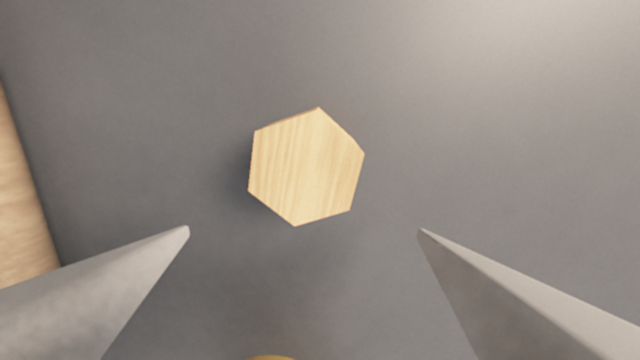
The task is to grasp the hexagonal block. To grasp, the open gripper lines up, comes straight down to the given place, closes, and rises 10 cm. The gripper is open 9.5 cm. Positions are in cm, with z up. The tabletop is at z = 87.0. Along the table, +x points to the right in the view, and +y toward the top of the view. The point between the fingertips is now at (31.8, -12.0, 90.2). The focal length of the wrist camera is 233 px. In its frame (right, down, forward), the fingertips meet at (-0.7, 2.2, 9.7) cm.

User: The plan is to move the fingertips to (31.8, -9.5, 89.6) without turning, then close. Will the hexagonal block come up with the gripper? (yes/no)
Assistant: yes

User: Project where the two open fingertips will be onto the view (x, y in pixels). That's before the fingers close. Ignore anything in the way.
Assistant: (186, 168) and (419, 171)

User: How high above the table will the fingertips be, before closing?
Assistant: 2.6 cm
